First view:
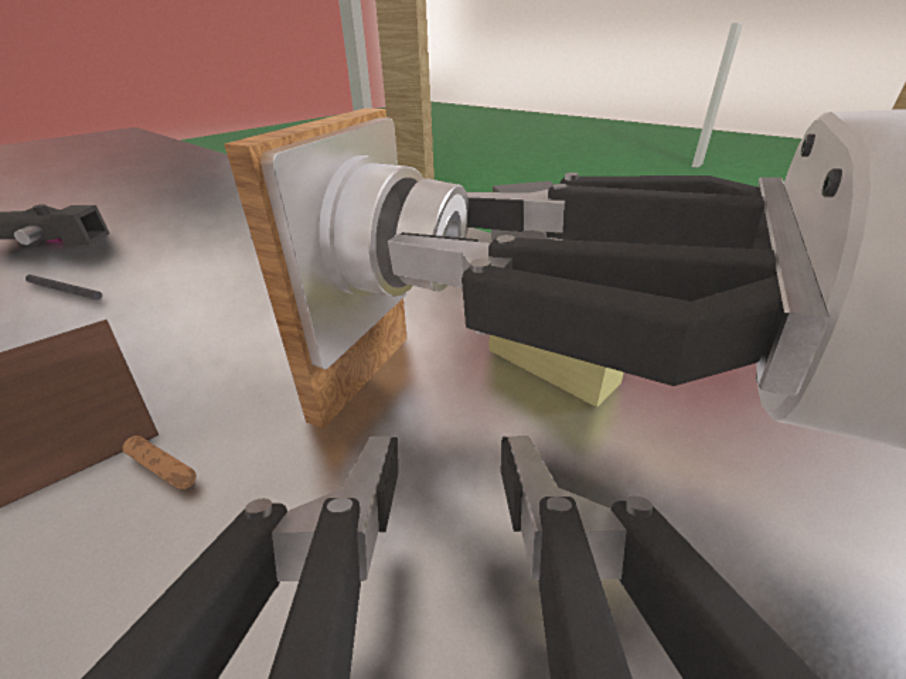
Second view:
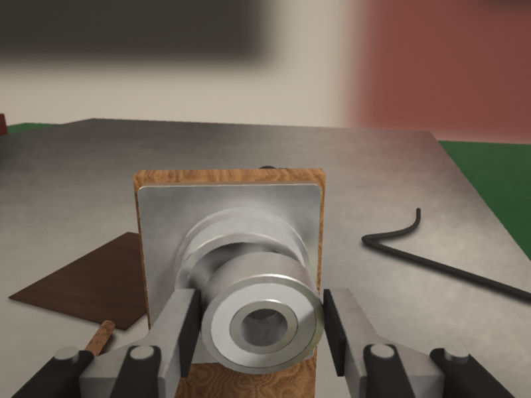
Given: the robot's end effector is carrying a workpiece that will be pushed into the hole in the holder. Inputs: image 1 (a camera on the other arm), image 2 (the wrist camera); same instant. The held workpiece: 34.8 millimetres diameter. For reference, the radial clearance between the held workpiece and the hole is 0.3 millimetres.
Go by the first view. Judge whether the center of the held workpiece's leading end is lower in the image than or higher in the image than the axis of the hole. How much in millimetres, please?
higher, 1.1 mm
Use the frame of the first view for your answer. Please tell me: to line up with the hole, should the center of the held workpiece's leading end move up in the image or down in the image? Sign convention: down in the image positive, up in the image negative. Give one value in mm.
1.1
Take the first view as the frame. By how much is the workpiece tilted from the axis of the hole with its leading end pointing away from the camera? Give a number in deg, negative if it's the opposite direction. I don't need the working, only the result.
-5
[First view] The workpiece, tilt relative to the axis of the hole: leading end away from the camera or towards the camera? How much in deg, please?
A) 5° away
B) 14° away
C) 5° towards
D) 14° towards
C
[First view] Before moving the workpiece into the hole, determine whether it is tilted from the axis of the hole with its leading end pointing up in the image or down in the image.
up
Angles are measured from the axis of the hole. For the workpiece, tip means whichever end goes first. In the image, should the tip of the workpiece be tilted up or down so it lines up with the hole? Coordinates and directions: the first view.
down
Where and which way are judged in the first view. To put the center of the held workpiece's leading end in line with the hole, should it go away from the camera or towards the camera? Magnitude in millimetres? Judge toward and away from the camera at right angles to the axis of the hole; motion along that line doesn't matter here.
towards, 5.2 mm
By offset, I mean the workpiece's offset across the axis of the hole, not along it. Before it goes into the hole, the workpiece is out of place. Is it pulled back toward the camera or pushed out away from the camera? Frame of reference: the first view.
Pushed out
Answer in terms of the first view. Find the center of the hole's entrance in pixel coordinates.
(405, 234)
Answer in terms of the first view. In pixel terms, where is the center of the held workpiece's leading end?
(418, 233)
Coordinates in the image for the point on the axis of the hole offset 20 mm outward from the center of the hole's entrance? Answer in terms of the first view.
(462, 243)
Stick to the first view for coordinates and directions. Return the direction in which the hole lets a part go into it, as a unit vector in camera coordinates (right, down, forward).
[-0.91, -0.22, 0.35]
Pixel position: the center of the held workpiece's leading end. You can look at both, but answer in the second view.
(260, 301)
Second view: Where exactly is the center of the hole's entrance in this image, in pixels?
(242, 295)
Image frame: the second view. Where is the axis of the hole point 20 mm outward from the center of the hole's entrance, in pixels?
(242, 336)
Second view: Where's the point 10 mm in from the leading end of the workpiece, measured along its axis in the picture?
(263, 324)
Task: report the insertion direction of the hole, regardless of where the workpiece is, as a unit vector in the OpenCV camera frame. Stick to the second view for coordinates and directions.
[-0.05, -0.31, 0.95]
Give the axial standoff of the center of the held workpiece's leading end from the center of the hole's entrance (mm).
2.0 mm
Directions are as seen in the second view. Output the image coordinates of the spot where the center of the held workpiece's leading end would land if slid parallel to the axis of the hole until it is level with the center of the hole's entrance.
(259, 298)
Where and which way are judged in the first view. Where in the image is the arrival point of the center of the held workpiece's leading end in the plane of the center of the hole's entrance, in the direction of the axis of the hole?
(413, 232)
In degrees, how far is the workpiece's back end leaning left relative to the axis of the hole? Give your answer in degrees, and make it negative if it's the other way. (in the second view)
-3
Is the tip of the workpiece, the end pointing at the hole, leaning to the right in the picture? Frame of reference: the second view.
No
